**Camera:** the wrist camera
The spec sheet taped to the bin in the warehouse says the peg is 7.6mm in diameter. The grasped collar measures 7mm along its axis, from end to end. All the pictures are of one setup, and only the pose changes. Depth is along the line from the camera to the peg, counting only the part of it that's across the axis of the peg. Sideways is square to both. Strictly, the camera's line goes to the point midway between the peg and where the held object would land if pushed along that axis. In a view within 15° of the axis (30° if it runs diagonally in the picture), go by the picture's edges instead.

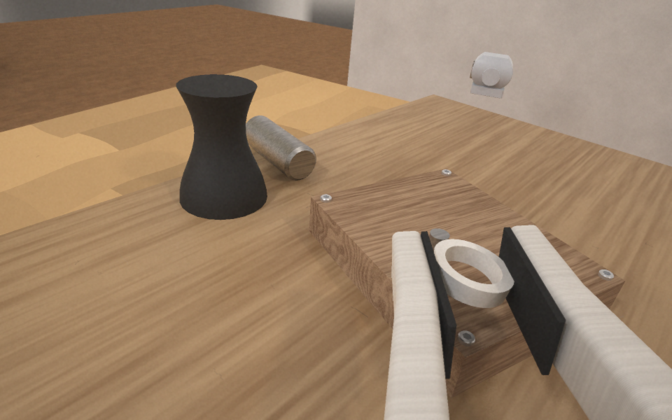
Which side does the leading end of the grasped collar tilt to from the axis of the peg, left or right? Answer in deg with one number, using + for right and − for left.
-8
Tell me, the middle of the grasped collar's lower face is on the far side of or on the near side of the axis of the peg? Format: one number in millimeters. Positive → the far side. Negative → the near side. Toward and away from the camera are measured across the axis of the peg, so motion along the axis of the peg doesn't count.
-26.1
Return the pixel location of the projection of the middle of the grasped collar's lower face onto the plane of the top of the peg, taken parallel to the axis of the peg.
(464, 284)

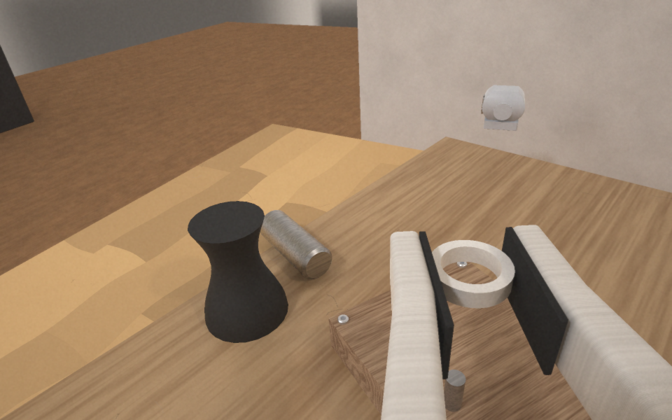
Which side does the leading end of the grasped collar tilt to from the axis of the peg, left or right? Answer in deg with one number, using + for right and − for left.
0
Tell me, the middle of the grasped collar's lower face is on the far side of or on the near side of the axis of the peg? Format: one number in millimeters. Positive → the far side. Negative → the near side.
0.0
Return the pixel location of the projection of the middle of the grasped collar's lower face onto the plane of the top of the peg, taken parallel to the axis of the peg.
(455, 377)

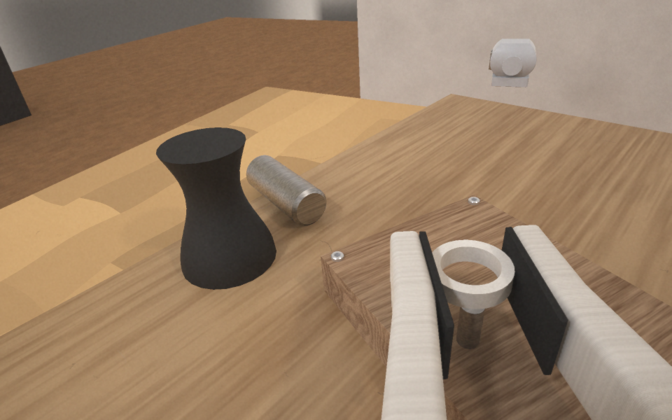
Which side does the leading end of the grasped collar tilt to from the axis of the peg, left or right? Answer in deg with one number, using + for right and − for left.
1
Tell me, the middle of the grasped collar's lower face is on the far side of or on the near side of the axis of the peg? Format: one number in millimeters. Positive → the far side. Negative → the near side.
7.5
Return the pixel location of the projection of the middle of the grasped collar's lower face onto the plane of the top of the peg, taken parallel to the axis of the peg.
(467, 288)

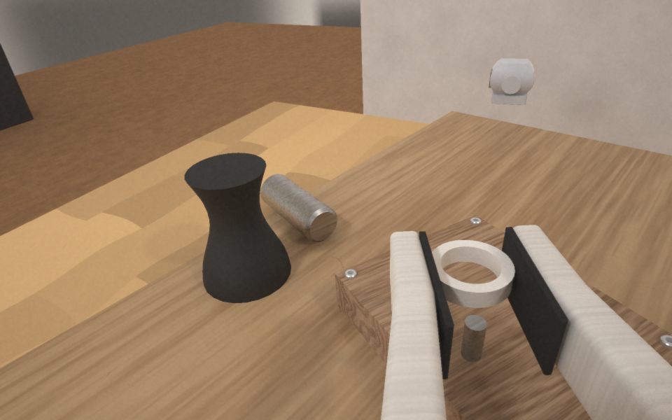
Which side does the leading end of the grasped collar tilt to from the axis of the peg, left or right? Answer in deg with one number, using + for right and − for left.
0
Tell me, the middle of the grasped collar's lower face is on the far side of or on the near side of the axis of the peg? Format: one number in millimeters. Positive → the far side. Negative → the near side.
-2.8
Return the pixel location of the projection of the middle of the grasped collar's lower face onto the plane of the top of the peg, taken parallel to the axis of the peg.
(462, 325)

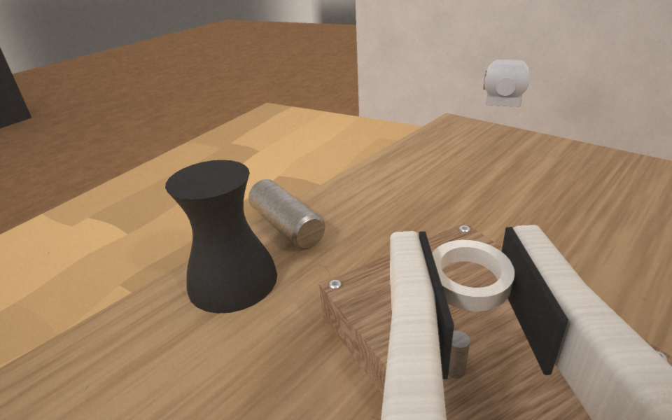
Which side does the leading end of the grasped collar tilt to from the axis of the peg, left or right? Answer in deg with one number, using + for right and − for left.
-1
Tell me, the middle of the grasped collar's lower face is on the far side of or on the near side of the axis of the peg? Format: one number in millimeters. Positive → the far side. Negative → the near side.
5.6
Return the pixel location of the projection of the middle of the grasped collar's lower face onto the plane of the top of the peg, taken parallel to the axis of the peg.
(462, 327)

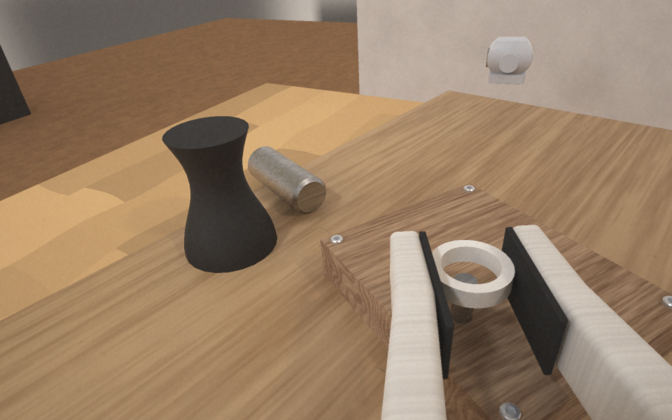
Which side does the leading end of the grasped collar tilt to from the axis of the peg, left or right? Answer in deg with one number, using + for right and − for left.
0
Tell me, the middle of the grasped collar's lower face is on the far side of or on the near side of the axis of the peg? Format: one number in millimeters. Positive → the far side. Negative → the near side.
-1.4
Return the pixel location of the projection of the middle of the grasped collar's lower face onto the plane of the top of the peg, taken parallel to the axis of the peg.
(468, 283)

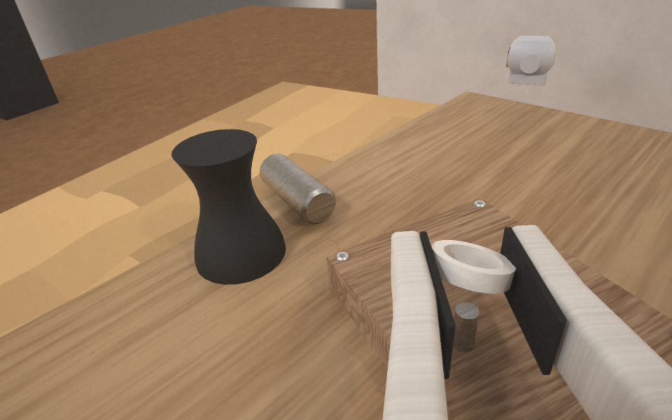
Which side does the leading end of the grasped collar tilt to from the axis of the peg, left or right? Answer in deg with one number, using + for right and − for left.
-8
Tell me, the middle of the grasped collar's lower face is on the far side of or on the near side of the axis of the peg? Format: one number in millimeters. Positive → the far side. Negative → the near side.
4.5
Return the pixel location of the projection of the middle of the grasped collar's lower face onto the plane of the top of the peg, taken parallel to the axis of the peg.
(464, 300)

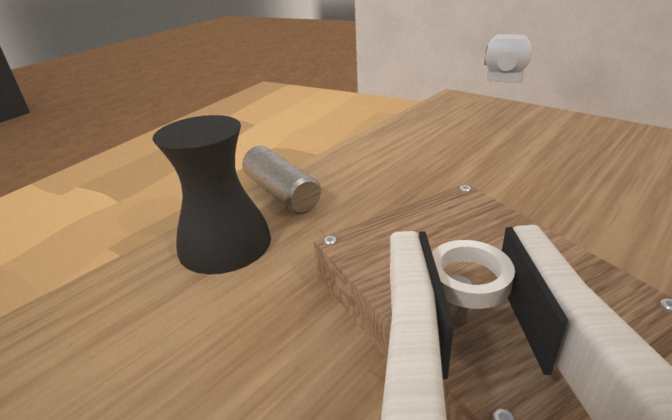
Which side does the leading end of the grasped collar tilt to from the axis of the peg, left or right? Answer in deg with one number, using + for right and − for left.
0
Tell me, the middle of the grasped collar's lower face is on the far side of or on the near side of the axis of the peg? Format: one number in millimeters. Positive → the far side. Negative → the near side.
2.1
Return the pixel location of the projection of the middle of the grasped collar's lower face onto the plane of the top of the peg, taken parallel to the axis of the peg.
(468, 280)
